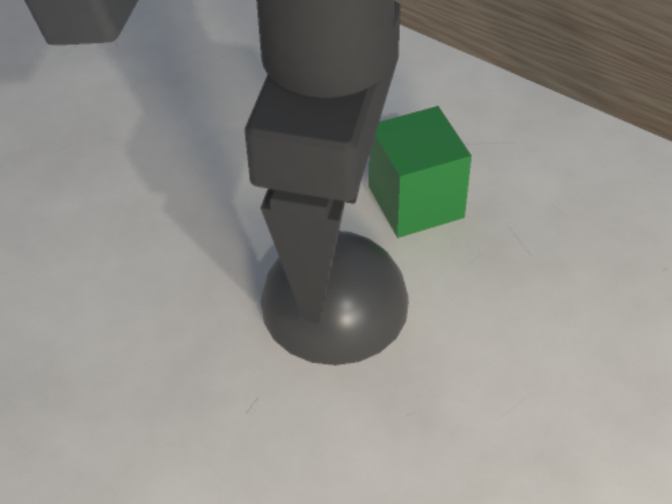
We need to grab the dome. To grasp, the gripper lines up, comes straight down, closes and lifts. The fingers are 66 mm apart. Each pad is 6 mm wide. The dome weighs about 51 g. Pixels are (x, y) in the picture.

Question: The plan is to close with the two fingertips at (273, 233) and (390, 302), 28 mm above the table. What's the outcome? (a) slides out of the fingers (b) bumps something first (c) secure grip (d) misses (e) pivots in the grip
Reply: a
